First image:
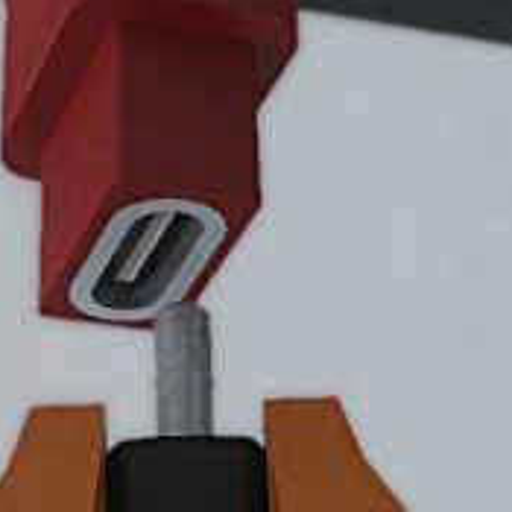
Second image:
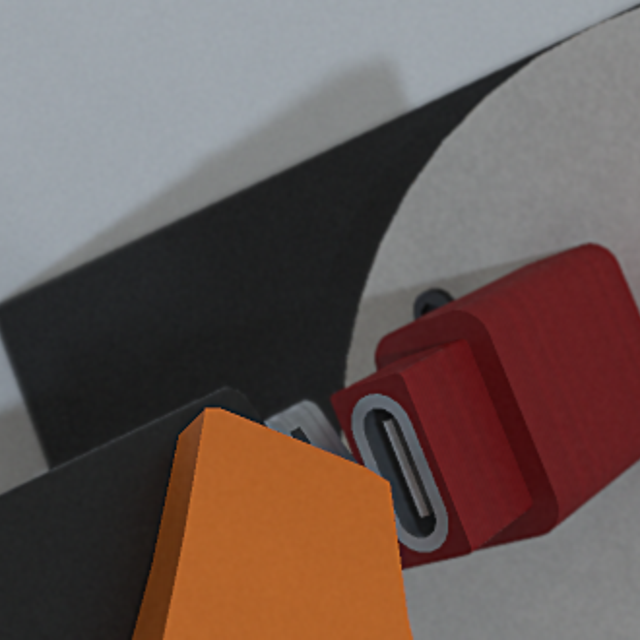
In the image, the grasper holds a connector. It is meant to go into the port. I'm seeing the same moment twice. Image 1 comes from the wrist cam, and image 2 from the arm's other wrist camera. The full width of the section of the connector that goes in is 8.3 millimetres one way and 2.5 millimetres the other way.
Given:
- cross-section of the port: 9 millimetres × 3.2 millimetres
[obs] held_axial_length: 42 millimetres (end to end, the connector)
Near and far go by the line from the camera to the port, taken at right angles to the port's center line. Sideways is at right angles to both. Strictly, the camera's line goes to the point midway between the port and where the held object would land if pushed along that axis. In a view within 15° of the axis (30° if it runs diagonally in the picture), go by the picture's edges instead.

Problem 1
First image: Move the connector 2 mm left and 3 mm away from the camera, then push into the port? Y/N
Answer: No. That move goes the wrong way. Roll the connector 19° clockwise, as seen from its tail end. Move the connector 2 mm left and 3 mm towards the camera. Then push it straight in.
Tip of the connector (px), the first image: (183, 344)
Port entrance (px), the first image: (146, 261)
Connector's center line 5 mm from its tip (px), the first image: (185, 454)
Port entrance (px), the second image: (399, 472)
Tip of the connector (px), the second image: (336, 453)
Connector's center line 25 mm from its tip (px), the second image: (56, 617)
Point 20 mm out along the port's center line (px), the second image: (197, 600)
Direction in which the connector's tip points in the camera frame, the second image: [0.59, -0.14, 0.80]
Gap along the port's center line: 2 mm
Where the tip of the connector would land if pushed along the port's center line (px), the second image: (356, 442)
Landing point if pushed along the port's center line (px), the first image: (182, 297)
